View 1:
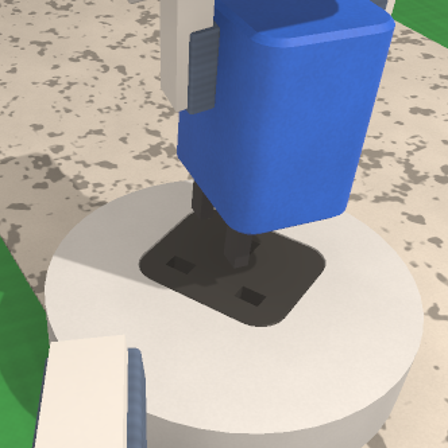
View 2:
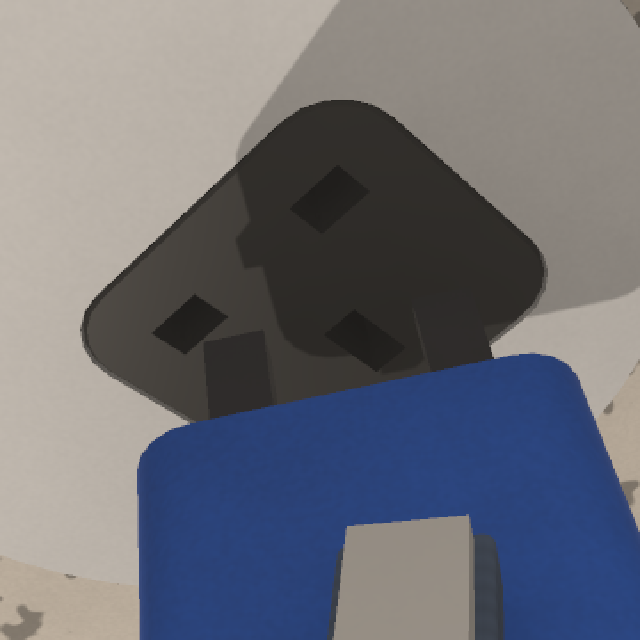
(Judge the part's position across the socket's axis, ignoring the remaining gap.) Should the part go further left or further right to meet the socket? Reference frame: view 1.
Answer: left

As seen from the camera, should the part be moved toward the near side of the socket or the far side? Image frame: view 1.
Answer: near

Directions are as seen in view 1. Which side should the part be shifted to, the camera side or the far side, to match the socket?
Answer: The camera side, 4.3 mm.

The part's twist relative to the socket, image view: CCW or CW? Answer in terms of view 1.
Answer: CW

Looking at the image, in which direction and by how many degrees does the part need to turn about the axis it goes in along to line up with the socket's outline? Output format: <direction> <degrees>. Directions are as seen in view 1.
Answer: counterclockwise 35

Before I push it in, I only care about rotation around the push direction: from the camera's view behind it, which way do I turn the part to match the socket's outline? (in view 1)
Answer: Counterclockwise
